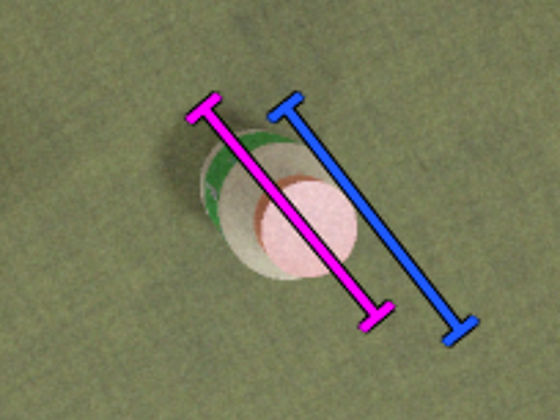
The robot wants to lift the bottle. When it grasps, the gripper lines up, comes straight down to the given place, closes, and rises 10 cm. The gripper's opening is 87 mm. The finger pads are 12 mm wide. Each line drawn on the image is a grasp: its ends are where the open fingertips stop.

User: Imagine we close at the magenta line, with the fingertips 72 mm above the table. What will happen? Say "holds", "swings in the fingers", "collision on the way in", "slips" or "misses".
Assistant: holds
